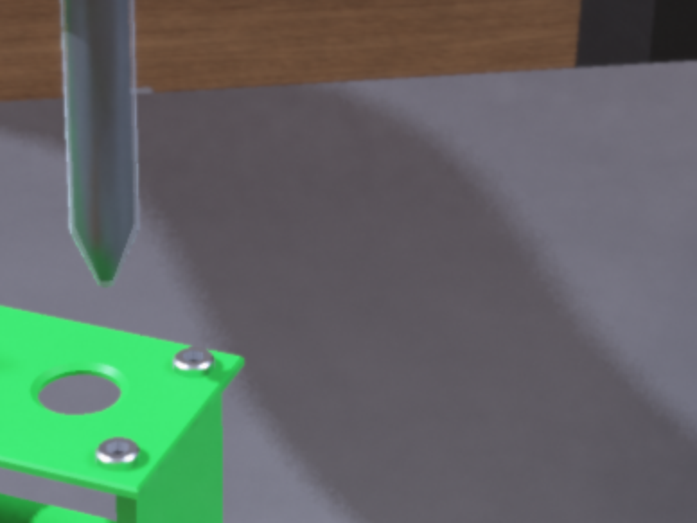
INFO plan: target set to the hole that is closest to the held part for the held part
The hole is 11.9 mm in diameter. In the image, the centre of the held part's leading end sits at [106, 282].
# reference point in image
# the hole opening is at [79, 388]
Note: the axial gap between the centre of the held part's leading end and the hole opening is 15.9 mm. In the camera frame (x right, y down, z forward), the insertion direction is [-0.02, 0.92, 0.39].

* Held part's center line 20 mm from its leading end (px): [102, 153]
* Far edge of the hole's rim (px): [79, 365]
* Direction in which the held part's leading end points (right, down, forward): [-0.02, 0.92, 0.39]
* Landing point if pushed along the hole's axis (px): [109, 381]
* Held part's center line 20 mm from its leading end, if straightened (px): [102, 153]
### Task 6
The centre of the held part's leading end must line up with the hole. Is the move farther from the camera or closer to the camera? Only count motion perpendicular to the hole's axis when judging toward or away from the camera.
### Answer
Closer
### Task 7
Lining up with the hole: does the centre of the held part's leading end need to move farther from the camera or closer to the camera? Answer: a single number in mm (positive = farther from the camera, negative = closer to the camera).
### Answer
-1
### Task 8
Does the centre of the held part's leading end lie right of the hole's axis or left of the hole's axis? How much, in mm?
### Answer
4 mm right
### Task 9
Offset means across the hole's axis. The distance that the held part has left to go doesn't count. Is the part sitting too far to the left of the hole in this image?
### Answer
No
